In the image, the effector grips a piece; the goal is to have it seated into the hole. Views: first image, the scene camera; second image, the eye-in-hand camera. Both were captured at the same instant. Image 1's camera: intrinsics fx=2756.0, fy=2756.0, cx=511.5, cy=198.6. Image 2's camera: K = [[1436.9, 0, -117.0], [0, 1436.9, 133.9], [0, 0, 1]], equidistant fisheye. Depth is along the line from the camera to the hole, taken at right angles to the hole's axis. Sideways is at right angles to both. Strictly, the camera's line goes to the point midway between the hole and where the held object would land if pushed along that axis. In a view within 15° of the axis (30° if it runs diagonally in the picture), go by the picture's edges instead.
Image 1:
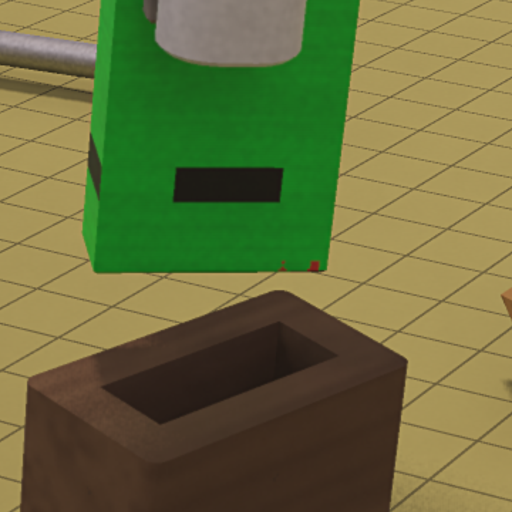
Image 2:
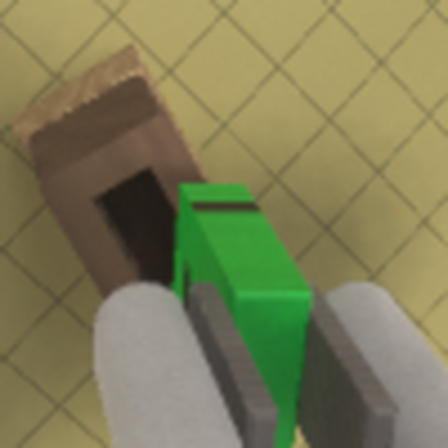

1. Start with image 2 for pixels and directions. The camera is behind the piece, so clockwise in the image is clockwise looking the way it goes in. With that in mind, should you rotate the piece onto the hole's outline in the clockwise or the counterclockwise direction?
Rotate it in the counterclockwise direction.
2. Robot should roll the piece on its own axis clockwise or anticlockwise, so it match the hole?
anticlockwise
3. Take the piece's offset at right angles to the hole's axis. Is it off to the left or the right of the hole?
right
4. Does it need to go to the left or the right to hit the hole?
left
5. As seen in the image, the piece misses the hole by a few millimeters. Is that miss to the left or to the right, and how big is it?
To the right, 3.4 mm
